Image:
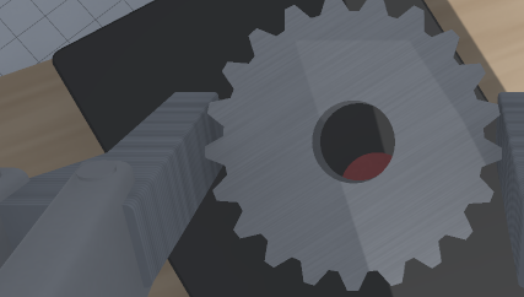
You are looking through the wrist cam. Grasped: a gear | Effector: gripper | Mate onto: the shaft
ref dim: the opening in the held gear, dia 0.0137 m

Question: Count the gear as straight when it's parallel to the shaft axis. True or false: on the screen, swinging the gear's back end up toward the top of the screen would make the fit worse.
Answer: False
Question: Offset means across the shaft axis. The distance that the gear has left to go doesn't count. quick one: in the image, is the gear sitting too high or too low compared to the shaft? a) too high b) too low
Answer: a
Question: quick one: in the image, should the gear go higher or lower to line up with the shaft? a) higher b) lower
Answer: b
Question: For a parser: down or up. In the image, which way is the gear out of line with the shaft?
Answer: up
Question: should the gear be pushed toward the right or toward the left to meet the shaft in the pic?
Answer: toward the right
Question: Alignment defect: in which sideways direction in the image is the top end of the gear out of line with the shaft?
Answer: Left
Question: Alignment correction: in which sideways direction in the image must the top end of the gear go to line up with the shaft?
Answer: Right
